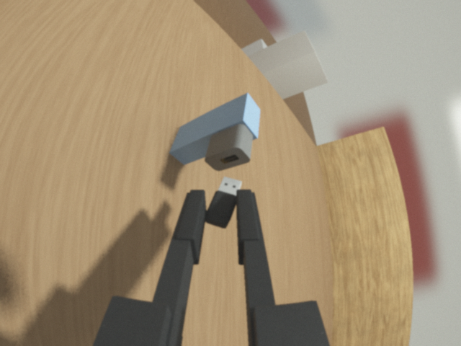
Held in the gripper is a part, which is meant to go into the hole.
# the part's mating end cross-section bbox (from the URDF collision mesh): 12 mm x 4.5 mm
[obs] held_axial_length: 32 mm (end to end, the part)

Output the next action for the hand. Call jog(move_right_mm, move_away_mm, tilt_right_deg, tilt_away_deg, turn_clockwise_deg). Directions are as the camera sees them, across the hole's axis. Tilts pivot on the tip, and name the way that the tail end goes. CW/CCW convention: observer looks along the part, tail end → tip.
jog(-4.6, -5.0, 10, 4, -35)
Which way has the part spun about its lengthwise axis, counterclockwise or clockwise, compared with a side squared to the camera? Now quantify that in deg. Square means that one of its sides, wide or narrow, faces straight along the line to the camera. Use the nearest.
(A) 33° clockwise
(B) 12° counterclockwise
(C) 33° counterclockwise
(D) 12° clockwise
B
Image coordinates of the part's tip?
(232, 180)
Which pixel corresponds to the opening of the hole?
(229, 159)
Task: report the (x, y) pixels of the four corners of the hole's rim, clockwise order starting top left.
(219, 159), (235, 154), (239, 159), (224, 164)
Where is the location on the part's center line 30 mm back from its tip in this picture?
(216, 220)
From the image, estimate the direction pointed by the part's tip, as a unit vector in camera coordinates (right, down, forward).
[0.31, -0.73, 0.60]
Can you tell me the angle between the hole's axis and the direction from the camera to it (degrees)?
52°
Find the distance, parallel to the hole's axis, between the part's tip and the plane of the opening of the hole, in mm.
12.7 mm
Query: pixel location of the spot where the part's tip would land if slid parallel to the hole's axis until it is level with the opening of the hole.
(235, 165)
